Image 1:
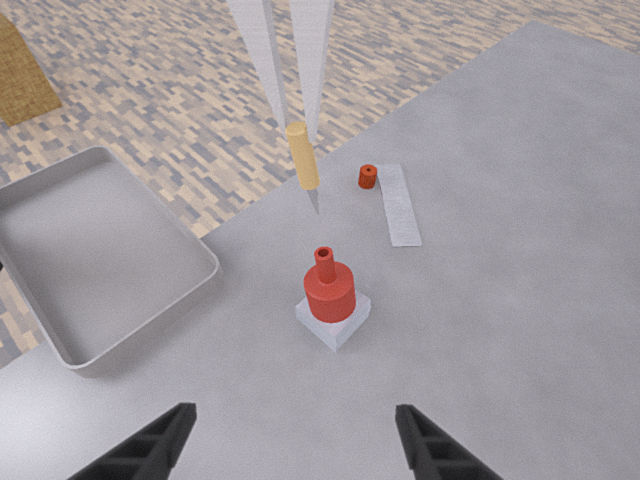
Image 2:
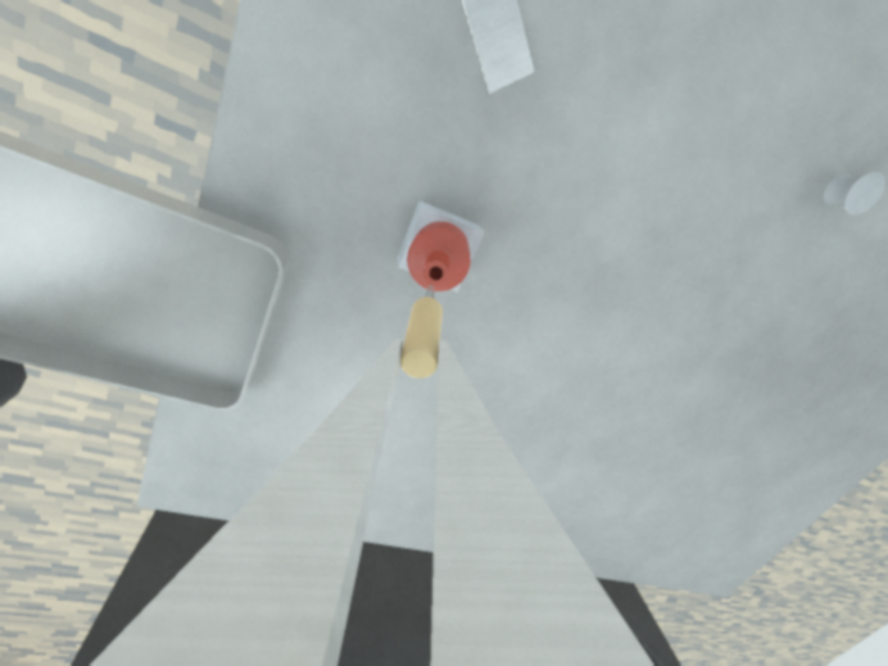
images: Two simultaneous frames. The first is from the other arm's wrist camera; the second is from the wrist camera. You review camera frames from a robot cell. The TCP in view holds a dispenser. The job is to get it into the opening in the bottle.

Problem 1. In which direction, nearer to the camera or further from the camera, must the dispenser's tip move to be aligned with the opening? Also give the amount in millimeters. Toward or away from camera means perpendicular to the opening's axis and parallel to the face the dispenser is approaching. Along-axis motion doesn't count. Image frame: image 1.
3.0 mm nearer
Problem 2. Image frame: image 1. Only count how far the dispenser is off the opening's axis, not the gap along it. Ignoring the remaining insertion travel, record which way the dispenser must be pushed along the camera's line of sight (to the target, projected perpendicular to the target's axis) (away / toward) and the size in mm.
Toward, 3.0 mm
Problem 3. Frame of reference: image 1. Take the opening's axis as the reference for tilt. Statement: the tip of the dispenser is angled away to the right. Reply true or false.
true
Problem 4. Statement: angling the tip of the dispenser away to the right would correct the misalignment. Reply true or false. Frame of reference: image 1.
false
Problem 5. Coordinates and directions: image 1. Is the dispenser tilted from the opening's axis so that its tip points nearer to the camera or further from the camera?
Further
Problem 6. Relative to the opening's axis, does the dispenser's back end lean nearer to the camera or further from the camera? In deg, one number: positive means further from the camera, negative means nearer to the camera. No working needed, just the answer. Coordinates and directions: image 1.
-5
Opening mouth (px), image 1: (323, 252)
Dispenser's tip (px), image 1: (317, 214)
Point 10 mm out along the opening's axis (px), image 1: (321, 243)
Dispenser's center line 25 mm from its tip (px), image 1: (311, 187)
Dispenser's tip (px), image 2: (431, 285)
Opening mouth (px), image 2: (436, 273)
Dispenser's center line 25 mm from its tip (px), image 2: (427, 307)
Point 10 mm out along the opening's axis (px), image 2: (435, 277)
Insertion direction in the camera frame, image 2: [0.05, -0.39, 0.92]
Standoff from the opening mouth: 36.7 mm
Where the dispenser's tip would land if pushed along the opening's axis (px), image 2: (435, 267)
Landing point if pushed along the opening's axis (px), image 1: (324, 249)
